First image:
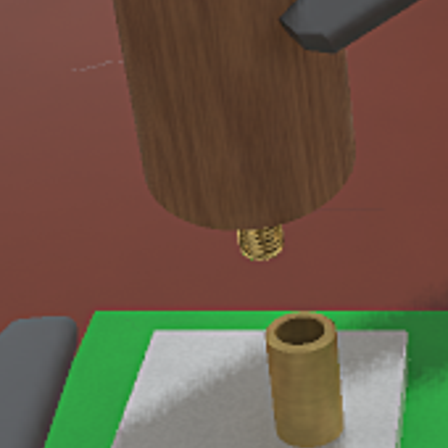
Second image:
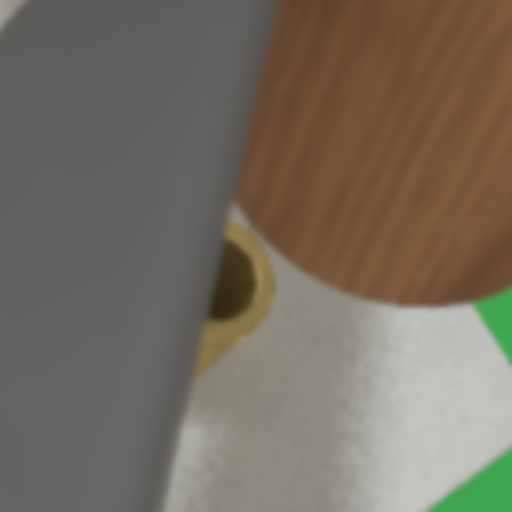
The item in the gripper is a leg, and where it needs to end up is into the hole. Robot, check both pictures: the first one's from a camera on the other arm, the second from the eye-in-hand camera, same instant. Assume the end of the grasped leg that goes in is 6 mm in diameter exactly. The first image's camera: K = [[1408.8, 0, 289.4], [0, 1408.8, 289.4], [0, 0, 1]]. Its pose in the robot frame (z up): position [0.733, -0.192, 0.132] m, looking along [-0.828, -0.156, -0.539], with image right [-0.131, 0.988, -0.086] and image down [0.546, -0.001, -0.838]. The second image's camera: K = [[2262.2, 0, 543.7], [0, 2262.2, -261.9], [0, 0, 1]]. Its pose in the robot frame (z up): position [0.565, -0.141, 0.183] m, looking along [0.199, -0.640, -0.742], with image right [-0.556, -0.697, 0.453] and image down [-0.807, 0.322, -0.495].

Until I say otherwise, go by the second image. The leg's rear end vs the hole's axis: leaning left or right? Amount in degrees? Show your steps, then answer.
Tip at (347, 243)
20 mm back along its center line: (419, 94)
If it were straight, that would be at (465, 144)
The difference has a component of 44.8 px left
At about 13.97 px/mm, that's 44.8 / 13.97 = 3.2 mm
Its rear end leans asin(3.2 / 20) = 9° that way, so its tip points right
Answer: left, 9°
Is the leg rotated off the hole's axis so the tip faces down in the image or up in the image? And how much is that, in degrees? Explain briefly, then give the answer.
Tip at (347, 243)
20 mm back along its center line: (419, 94)
If it were straight, that would be at (465, 144)
The difference has a component of 44.4 px up in the image
At about 13.93 px/mm, that's 44.4 / 13.93 = 3.2 mm
Its rear end leans asin(3.2 / 20) = 9° that way, so its tip points down in the image
Answer: down, 9°
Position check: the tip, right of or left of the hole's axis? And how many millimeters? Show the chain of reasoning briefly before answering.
Tip at (347, 243), hole at (217, 277)
Gap along the axis ≈ 10.8 mm
Pushed straight in, it lands at (292, 290)
Its miss has a component of 76.3 px right
Scale that way ≈ 12.57 px/mm
Offset = 76.3 / 12.57 = 6.1 mm
Answer: right, 6.1 mm
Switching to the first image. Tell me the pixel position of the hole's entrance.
(300, 329)
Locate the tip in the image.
(262, 245)
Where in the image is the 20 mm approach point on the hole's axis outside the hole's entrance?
(287, 199)
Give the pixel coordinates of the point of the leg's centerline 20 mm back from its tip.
(245, 128)
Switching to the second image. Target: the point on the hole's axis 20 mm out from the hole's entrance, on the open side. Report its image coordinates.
(318, 184)
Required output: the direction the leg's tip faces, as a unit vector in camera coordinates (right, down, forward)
[-0.30, 0.65, 0.69]
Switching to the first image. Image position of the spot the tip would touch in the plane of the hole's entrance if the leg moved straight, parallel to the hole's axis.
(269, 313)
